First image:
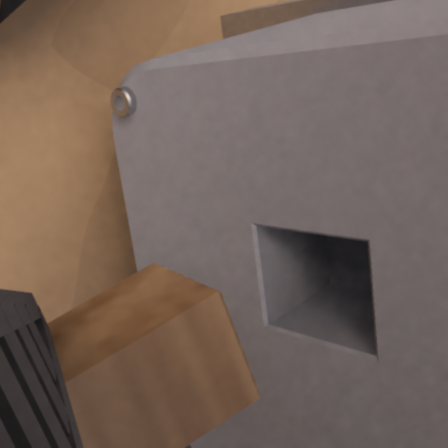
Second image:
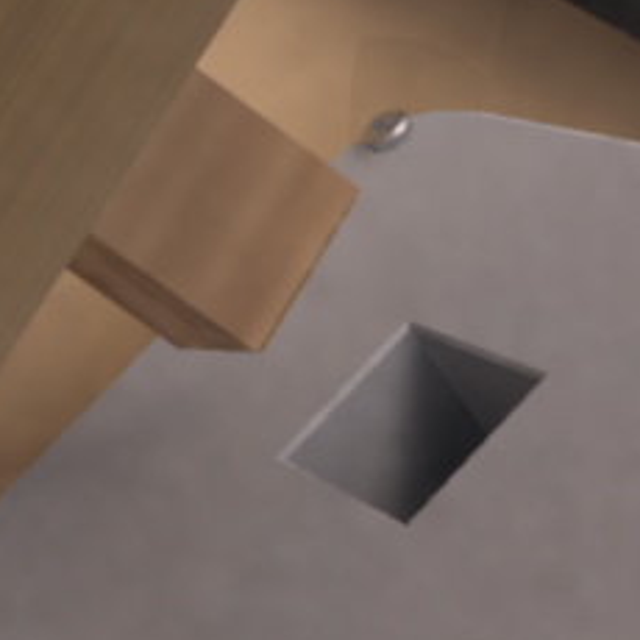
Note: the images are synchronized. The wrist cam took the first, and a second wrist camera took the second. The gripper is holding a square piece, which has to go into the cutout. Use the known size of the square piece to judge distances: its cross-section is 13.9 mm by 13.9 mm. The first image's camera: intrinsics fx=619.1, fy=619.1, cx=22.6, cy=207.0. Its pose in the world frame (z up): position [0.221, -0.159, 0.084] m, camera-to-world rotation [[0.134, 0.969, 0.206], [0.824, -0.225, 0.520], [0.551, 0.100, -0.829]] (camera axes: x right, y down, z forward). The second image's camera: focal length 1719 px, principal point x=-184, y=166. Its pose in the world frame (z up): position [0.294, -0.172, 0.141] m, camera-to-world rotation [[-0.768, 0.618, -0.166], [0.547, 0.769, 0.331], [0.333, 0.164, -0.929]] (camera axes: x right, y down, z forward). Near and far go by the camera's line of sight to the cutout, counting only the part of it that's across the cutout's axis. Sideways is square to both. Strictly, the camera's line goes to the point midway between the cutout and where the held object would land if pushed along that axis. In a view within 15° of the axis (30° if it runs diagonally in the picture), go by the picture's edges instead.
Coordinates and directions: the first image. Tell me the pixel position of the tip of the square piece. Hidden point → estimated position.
x=206, y=323
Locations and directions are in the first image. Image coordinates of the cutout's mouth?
x=311, y=288
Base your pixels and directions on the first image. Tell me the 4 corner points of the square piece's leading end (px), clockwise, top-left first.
x=160, y=265, x=220, y=291, x=258, y=390, x=194, y=349
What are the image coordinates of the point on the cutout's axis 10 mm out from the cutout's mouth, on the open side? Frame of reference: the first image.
x=260, y=321
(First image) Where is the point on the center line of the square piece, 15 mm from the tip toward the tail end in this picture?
x=99, y=389
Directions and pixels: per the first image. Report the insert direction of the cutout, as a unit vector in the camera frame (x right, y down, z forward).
[0.81, -0.31, 0.50]
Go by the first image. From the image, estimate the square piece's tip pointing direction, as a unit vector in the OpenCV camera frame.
[0.87, -0.45, 0.20]
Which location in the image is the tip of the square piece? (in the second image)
x=269, y=275
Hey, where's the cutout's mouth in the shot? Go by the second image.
x=405, y=417
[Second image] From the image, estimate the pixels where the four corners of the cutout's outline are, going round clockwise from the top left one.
x=406, y=325, x=540, y=376, x=403, y=522, x=282, y=455
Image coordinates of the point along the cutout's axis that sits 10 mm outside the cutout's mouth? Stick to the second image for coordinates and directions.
x=335, y=325
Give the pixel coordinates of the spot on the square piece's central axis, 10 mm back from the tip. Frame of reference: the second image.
x=161, y=196
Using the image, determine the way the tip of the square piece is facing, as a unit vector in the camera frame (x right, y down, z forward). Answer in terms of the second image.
[0.81, 0.58, 0.10]
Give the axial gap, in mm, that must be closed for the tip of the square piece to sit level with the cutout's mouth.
13.6 mm
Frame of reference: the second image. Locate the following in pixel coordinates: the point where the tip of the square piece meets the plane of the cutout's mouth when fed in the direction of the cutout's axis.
x=364, y=399
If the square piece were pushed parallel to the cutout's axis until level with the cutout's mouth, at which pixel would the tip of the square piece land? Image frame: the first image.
x=276, y=280
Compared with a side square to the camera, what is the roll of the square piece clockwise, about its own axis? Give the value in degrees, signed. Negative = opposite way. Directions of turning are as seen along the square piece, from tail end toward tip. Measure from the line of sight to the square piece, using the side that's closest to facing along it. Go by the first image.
32.2
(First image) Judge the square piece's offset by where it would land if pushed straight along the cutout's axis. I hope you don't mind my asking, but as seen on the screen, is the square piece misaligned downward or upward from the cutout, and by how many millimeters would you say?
Upward, 3.0 mm
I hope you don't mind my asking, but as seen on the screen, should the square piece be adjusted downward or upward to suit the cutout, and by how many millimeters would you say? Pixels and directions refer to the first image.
Downward, 3.0 mm
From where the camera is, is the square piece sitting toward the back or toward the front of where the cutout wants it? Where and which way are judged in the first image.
back
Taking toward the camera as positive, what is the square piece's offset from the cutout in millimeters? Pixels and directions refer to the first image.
-3.7 mm
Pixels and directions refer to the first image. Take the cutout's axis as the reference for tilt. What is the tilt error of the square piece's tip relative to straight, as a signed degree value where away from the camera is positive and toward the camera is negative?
-19.3°
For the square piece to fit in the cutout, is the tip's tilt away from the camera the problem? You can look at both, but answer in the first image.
No
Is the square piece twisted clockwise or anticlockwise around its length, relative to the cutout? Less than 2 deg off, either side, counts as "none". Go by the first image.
Anticlockwise
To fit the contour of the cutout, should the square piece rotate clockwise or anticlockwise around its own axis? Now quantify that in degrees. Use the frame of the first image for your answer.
Clockwise, 4.9 deg
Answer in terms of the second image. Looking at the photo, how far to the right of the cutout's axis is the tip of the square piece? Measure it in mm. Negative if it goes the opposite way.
-1.6
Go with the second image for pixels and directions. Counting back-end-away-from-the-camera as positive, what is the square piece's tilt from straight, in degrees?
11.3 degrees
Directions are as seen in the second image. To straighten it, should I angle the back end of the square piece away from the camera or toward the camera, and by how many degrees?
Toward the camera, 11.3 degrees
